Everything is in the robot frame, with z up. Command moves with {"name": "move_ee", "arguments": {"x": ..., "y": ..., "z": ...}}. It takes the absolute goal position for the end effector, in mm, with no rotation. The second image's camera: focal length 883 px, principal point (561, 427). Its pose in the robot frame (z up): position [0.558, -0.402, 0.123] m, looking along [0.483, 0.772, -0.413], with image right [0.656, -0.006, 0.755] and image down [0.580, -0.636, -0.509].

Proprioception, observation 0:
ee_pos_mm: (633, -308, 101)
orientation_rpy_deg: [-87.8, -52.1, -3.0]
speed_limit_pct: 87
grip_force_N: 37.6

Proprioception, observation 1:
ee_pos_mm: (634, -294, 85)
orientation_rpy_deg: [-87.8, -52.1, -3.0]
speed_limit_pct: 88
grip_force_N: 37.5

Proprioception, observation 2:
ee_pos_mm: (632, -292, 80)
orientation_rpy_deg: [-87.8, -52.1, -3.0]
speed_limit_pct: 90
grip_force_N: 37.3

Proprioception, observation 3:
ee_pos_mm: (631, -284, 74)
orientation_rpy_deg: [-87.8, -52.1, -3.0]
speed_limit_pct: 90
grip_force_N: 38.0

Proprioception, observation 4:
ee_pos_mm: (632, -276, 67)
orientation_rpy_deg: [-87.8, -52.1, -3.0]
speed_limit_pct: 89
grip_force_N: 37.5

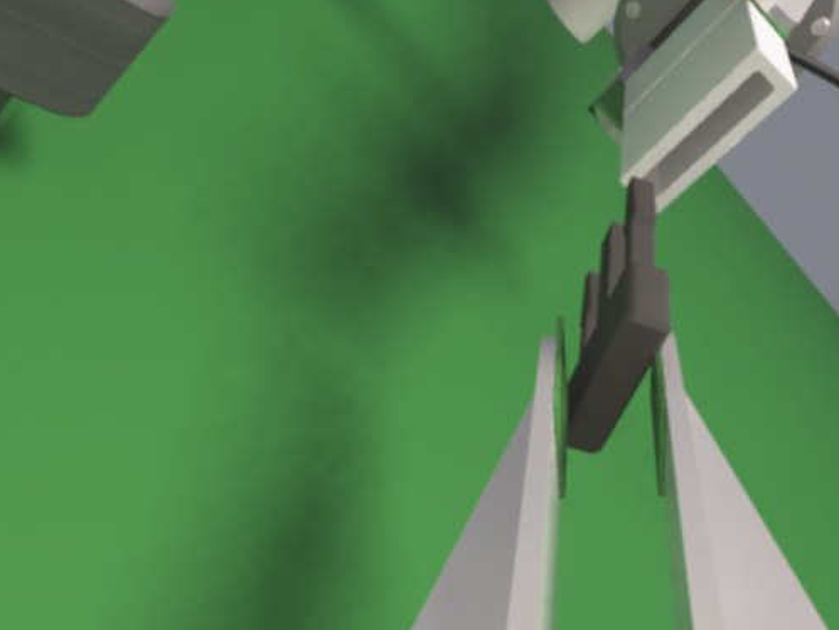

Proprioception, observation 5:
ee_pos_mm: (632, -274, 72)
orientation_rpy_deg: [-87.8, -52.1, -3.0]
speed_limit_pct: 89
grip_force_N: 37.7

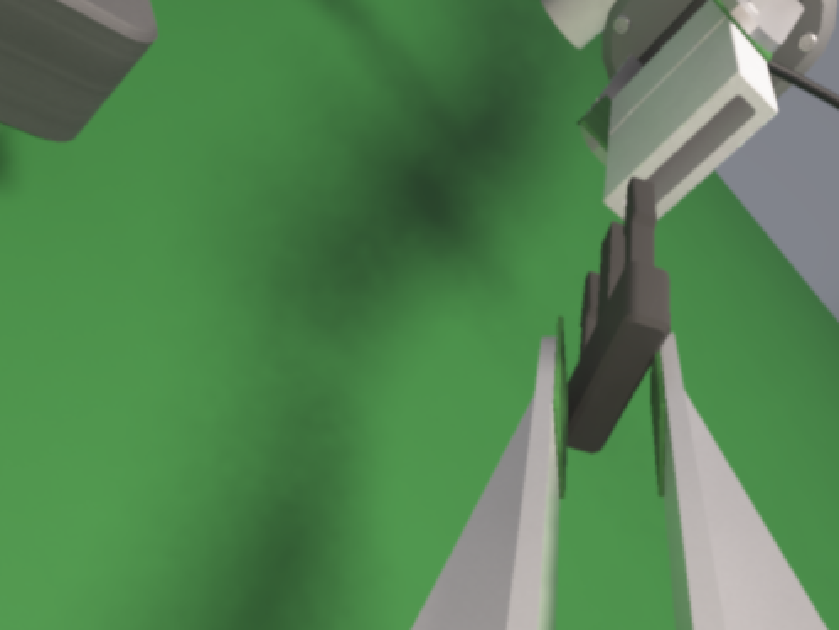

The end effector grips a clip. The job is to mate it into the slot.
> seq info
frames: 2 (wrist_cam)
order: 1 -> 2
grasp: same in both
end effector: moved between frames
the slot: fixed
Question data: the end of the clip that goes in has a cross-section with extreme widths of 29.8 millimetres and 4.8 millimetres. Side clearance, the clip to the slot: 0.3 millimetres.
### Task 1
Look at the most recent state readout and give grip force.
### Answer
37.7 N

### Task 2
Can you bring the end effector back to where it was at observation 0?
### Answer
{"name": "move_ee", "arguments": {"x": 633, "y": -308, "z": 101}}

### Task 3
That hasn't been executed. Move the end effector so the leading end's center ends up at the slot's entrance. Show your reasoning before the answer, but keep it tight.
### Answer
Now at (632, -274, 72)
Move by (-2, 3, 19)
x: 632 - 2 = 630
y: -274 + 3 = -271
z: 72 + 19 = 91
Final answer: {"name": "move_ee", "arguments": {"x": 630, "y": -271, "z": 91}}

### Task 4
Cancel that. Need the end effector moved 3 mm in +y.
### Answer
{"name": "move_ee", "arguments": {"x": 632, "y": -271, "z": 72}}
